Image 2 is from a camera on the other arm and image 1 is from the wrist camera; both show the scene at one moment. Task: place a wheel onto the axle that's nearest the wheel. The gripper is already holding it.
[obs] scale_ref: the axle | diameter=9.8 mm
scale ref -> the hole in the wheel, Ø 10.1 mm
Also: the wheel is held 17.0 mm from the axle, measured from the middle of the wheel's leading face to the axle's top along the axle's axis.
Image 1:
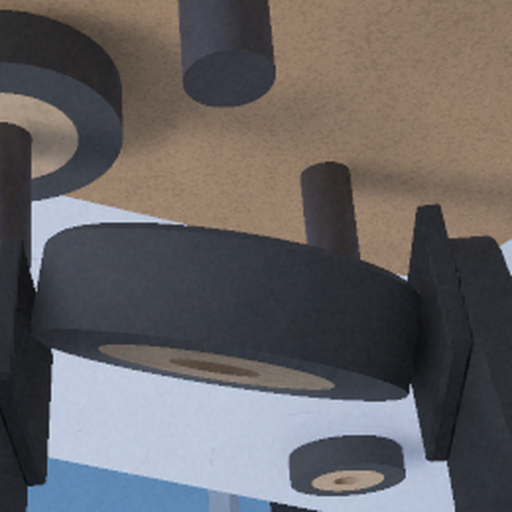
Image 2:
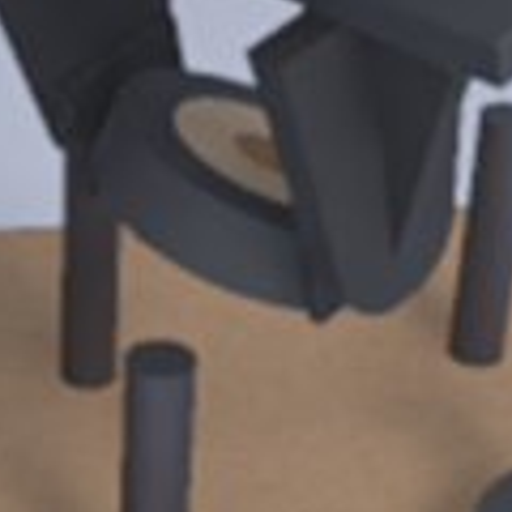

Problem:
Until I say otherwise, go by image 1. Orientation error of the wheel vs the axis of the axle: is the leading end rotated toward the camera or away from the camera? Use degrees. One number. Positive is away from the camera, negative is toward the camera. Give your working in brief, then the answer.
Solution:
If it were straight, the wheel would be seen about 63° from end-on
It's seen about 79° from end-on
Its rear end leans 79 - 63 = 16° away from the camera, so its leading end points toward the camera
=> -16
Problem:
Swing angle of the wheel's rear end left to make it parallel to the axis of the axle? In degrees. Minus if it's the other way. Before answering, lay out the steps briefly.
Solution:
Leading end at [230, 271]
10 mm back along its center line: [216, 362]
If it were straight, that would be at [236, 356]
The difference has a component of 21.5 px left
At about 9.41 px/mm, that's 21.5 / 9.41 = 2.3 mm
Its rear end leans asin(2.3 / 10) = 13° that way, so its leading end points right
=> -13
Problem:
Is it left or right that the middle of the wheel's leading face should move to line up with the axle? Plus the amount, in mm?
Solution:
1.4 mm right
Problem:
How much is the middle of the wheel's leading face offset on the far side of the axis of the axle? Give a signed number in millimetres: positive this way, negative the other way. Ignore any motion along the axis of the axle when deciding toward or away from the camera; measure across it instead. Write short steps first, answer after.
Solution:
Image 1: leading end at [230, 271], axle at [229, 79]
Image 2: leading end at [234, 222], axle at [160, 357]
Let g be the gap along the axis, d the offset away from image 1's camera, and s the offset to the right in image 1
s ≈ -1.4 mm
In image 1 it looks 20.2 mm out along the axis: 0.8 g + 0.6 d = 20.2
In image 2 it looks 8.8 mm across the axis (right is positive): 0.71 d - 0.7 s = 8.8
Solving: g = 17.0 mm, d = 11.0 mm
=> 11.0
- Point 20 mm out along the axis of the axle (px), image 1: [242, 246]
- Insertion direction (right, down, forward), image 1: [-0.03, -0.92, 0.38]
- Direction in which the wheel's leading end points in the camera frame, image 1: [0.17, -0.98, 0.09]
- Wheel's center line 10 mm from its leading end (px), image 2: [265, 157]
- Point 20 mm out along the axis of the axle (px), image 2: [166, 223]
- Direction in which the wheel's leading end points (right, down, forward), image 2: [-0.35, 0.77, 0.54]
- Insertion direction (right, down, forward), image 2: [0.00, 0.82, 0.57]
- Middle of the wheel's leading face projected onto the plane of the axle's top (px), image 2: [226, 334]
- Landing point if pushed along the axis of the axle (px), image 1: [220, 139]
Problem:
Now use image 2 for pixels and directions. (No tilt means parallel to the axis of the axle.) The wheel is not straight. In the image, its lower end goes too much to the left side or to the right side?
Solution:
left
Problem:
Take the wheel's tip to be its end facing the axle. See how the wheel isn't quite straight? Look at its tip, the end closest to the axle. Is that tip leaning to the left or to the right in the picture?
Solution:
Left
